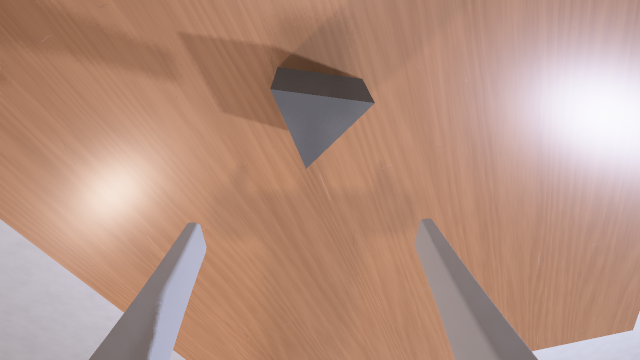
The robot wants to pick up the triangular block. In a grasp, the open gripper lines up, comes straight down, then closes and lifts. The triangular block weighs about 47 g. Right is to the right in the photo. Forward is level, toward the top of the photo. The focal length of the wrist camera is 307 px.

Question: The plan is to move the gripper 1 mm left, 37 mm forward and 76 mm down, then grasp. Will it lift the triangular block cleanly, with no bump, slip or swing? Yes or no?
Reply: Yes

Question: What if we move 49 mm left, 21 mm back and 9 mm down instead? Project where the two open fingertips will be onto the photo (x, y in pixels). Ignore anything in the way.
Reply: (114, 256) and (304, 252)

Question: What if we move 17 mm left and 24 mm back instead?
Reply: (176, 274) and (371, 270)
